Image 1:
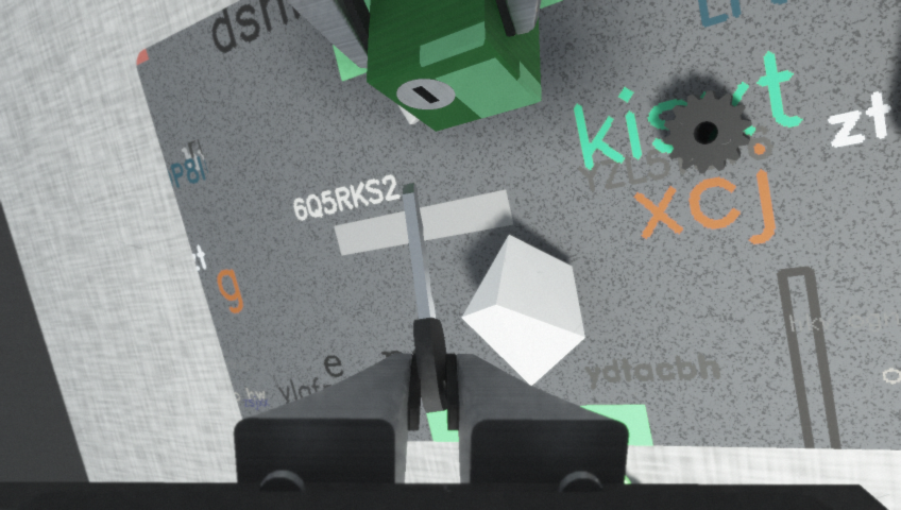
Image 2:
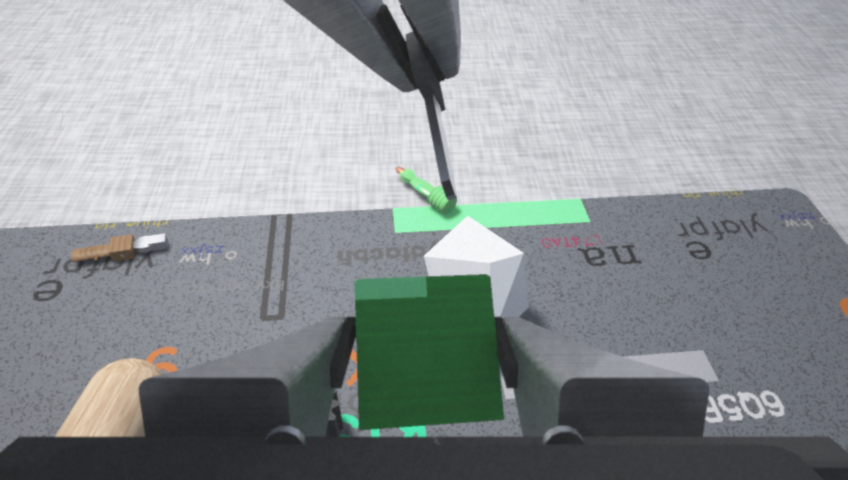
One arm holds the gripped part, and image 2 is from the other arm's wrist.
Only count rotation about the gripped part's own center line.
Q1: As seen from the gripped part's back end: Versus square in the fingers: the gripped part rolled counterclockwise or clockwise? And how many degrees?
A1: counterclockwise, 9 deg
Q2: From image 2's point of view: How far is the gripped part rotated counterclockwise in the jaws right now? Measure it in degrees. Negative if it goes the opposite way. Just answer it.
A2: -9
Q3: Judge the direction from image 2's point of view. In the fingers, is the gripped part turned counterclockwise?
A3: no
